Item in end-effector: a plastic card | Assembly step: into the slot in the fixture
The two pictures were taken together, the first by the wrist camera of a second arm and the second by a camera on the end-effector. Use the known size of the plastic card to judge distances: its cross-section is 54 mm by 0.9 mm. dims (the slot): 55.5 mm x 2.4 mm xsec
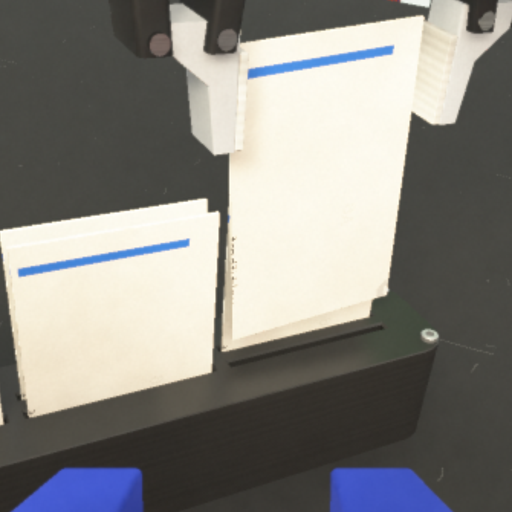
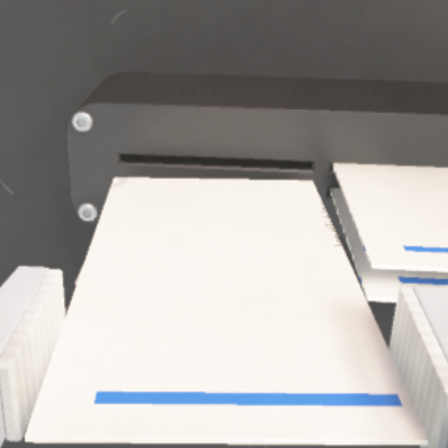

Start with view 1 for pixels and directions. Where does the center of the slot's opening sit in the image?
(310, 343)
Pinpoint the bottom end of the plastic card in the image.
(311, 316)
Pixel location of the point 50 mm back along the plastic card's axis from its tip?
(321, 167)
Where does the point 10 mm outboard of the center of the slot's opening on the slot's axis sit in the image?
(313, 317)
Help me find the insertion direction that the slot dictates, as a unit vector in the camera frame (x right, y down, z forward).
[-0.08, 0.79, 0.61]
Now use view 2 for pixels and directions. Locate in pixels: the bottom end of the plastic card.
(213, 180)
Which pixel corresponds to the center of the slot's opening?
(215, 163)
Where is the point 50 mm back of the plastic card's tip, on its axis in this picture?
(219, 286)
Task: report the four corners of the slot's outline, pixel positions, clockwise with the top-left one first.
(119, 155), (312, 163), (311, 171), (119, 163)
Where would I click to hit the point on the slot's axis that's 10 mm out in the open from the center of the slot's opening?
(213, 177)
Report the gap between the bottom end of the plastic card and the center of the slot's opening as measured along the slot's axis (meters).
0.0096 m
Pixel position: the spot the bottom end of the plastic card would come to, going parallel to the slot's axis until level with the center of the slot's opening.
(215, 167)
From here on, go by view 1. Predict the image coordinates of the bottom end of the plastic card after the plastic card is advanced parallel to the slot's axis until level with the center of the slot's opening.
(308, 341)
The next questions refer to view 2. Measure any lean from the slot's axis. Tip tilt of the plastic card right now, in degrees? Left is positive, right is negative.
+4°
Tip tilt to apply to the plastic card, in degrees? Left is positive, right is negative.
-4°
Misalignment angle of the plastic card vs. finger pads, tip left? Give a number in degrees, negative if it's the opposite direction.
4
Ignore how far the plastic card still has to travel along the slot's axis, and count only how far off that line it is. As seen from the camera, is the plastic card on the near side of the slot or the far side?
far
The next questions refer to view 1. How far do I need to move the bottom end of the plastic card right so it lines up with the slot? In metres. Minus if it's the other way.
0.0007
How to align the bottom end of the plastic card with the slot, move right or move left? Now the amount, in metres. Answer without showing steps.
Right, 0.0007 m
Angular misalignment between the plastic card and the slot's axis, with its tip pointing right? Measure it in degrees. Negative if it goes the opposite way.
3
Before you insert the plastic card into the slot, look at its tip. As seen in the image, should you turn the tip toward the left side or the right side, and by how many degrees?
The left side, 3 degrees
